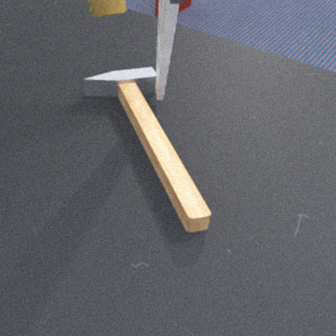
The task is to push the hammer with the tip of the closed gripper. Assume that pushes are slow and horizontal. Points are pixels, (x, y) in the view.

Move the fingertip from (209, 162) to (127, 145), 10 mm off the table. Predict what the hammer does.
It slides, and turns clockwise by about 20° (seen from above).
